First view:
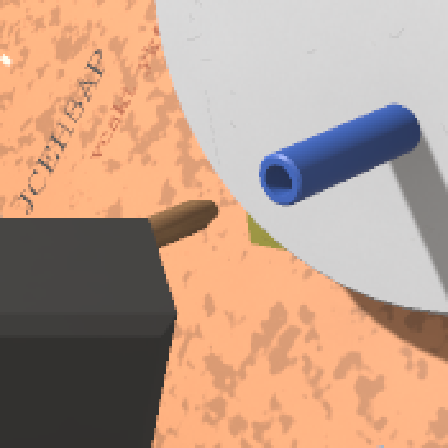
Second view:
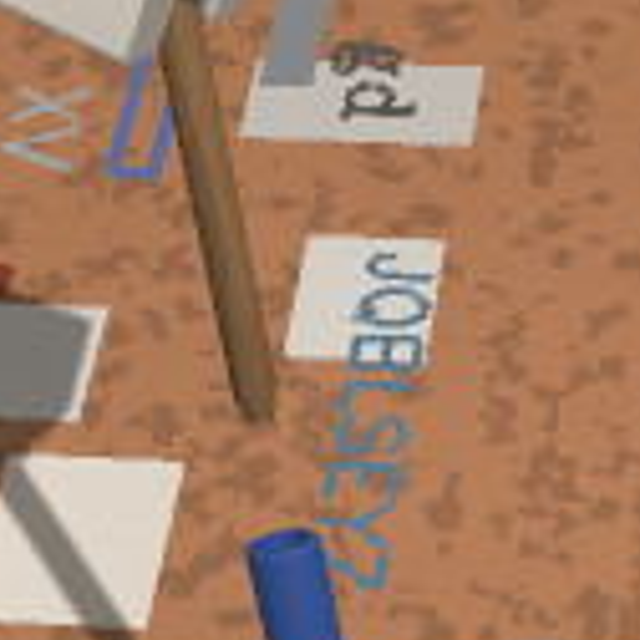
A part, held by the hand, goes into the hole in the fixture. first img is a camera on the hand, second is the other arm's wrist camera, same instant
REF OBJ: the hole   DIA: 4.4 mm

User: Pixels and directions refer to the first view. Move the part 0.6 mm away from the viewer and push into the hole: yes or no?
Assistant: No. That move goes the wrong way. Move the part 0.6 mm toward the viewer. Then slide it straight in.
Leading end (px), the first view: (211, 208)
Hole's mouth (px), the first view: (278, 180)
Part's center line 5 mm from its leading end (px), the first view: (181, 221)
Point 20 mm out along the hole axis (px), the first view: (164, 229)
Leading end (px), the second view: (261, 420)
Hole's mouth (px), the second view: (281, 541)
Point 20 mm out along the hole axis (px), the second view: (234, 331)
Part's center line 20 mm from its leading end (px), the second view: (214, 200)
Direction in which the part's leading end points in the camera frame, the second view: [0.15, 0.88, 0.44]
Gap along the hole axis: 11.5 mm
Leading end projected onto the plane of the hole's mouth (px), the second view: (288, 539)
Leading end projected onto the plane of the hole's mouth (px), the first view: (274, 181)

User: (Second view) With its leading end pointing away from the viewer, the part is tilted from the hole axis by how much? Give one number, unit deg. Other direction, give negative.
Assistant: 0

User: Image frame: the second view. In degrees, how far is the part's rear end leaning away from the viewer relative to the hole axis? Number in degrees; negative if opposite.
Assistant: 0
